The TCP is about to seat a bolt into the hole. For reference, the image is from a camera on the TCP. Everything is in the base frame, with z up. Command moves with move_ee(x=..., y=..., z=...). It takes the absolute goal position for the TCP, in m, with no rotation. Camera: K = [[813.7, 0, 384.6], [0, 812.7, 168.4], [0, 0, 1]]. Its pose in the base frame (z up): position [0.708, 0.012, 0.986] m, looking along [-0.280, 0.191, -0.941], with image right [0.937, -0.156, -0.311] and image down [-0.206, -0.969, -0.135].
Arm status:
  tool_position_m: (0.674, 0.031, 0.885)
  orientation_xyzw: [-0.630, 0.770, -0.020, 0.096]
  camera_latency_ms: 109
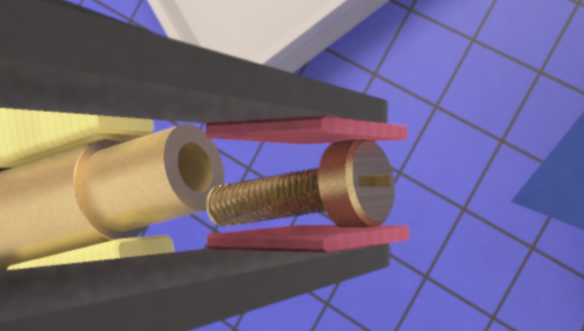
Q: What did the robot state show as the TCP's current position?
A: (0.674, 0.031, 0.885)

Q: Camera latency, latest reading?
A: 109 ms

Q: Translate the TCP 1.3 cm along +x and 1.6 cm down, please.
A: move_ee(x=0.687, y=0.031, z=0.869)
